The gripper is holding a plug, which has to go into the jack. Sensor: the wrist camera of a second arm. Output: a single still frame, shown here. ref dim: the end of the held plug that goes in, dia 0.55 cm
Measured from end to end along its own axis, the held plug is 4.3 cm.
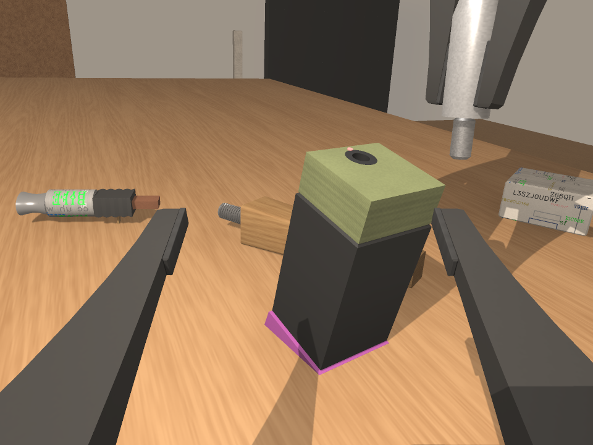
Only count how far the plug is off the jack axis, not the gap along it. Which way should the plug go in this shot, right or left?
It should go left.
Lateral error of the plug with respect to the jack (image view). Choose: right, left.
Right
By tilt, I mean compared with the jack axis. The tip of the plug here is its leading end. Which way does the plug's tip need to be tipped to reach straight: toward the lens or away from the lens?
Away from the lens, by 13°.
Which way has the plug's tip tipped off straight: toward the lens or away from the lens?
Toward the lens, by 13°.
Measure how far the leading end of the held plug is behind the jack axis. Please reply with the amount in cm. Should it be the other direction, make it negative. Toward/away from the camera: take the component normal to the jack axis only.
-2.06
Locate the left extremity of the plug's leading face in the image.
(452, 158)
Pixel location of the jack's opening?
(361, 157)
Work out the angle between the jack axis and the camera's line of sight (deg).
67 degrees
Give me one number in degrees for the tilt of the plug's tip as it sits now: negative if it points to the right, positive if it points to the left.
-13°
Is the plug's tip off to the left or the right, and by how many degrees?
The right, 13°
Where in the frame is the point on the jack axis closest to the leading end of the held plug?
(373, 110)
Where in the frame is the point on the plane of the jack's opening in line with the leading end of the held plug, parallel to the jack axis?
(439, 210)
